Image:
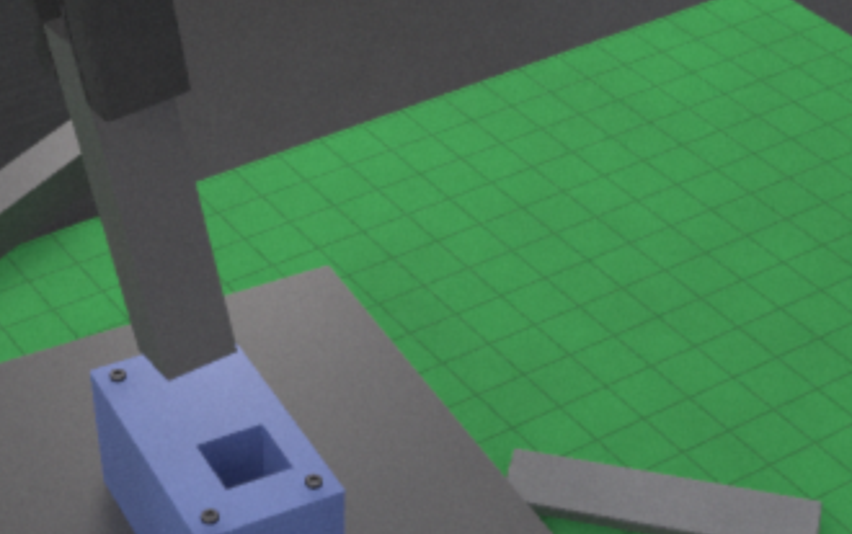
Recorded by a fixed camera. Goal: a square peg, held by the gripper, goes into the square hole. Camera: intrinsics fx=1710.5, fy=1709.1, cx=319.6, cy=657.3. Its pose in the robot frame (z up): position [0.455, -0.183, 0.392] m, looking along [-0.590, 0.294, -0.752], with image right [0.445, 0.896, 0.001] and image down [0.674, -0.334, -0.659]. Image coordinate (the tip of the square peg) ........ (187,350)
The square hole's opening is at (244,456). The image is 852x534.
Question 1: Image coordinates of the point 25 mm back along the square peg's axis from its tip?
(161,252)

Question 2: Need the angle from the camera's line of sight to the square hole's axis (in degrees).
48°

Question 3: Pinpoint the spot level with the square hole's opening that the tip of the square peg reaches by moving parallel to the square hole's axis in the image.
(195,452)

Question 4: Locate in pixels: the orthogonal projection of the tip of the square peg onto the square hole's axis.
(240,354)

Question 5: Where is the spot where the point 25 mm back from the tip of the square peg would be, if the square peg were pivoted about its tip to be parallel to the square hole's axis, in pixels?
(181,258)

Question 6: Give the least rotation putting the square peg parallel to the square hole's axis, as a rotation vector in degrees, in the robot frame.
[-6, 11, 0]

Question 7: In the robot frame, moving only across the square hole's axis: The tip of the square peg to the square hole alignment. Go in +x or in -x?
+x

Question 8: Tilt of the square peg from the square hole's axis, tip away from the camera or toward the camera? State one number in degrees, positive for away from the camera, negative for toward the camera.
-8

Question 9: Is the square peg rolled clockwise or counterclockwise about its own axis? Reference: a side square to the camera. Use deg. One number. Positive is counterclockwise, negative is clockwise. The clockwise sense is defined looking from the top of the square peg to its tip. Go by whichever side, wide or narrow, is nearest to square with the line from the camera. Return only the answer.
16

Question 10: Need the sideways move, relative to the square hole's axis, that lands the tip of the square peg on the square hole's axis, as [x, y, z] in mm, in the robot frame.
[6.5, 10.1, 0.0]

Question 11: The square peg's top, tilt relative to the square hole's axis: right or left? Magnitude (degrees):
Left, 10°

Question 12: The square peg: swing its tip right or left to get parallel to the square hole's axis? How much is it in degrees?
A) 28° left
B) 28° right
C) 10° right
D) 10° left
D

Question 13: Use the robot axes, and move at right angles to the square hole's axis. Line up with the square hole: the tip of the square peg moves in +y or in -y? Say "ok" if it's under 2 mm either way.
+y

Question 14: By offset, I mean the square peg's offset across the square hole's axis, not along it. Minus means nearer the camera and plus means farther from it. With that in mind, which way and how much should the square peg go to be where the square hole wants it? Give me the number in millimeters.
-2.2 mm

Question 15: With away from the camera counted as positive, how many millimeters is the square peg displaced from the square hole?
2.2 mm

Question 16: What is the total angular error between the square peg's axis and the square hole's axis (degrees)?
13°
